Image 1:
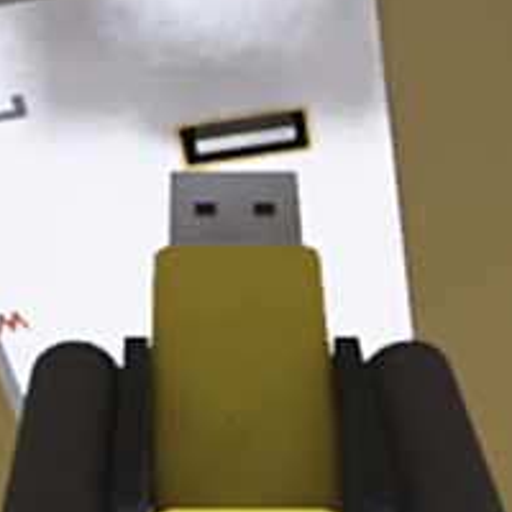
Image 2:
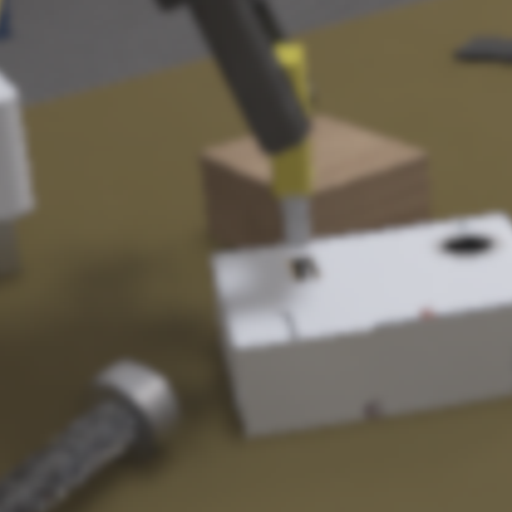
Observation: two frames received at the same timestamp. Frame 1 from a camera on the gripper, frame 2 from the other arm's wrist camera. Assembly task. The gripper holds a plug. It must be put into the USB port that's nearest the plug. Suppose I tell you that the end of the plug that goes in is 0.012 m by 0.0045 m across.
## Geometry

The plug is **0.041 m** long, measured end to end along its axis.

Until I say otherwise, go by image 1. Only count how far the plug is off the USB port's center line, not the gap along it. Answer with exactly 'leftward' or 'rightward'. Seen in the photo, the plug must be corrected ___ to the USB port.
rightward

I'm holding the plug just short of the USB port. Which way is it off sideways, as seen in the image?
Left.

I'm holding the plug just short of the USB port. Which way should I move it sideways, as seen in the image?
Right.

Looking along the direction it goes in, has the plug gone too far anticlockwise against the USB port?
No

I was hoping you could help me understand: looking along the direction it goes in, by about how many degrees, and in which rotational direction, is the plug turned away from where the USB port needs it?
10.9° clockwise
